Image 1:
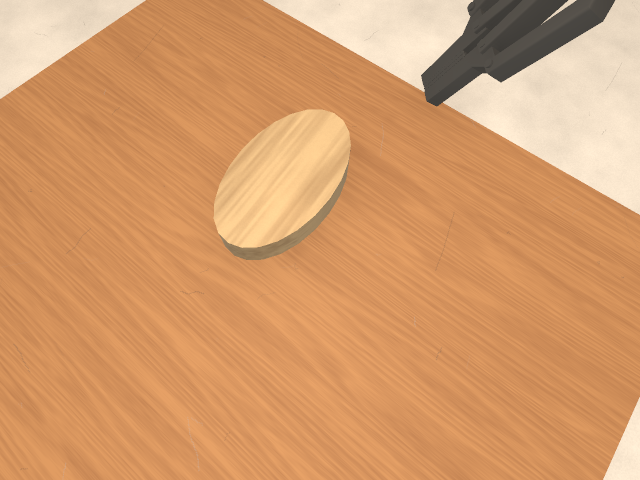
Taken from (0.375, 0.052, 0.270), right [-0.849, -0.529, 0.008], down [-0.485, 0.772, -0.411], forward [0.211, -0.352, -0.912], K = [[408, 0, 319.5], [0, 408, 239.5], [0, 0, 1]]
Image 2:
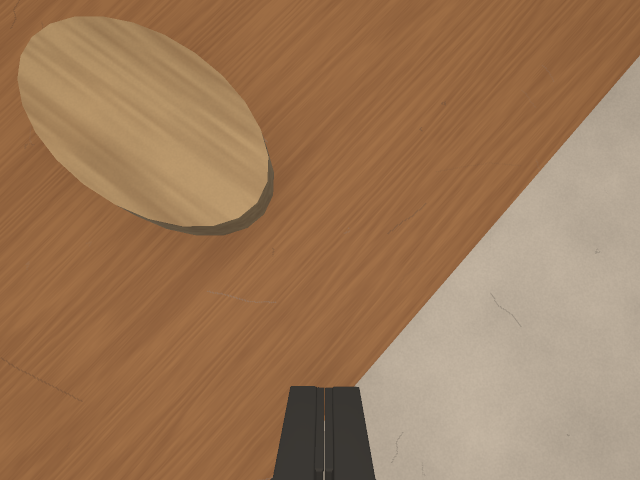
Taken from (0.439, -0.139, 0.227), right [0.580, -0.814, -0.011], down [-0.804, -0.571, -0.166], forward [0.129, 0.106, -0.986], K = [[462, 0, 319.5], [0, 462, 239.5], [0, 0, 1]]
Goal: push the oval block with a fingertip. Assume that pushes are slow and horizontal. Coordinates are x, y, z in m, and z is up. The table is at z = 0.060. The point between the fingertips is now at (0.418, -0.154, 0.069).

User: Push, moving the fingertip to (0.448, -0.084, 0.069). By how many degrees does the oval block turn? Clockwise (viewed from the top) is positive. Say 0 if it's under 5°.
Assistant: 0
